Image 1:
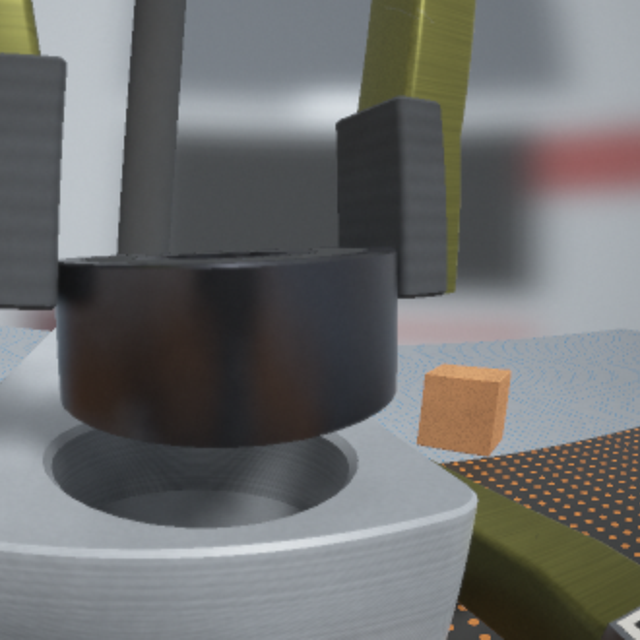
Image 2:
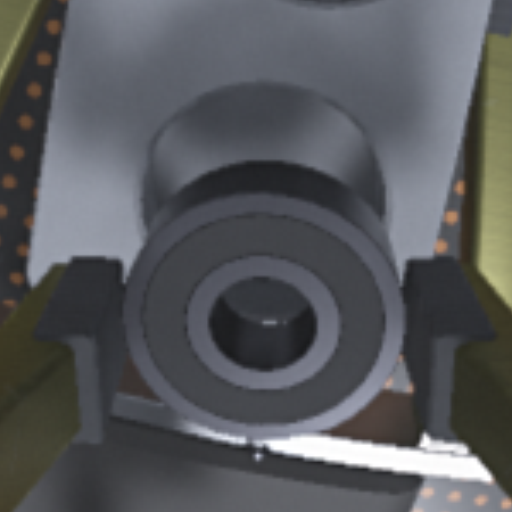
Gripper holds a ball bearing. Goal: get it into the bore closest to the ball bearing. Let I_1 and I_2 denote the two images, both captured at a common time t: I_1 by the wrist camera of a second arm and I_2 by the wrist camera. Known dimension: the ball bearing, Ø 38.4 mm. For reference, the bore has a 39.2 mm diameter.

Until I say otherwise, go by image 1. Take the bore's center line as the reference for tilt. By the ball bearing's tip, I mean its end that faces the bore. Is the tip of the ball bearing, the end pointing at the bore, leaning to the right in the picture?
Yes
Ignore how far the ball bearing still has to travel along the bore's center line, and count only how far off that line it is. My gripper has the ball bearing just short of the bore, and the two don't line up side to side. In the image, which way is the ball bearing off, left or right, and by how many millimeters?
Right, 3 mm
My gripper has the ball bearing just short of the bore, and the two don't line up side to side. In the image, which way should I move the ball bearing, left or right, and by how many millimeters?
Left, 3 mm
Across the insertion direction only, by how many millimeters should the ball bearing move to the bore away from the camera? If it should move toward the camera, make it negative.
+7 mm
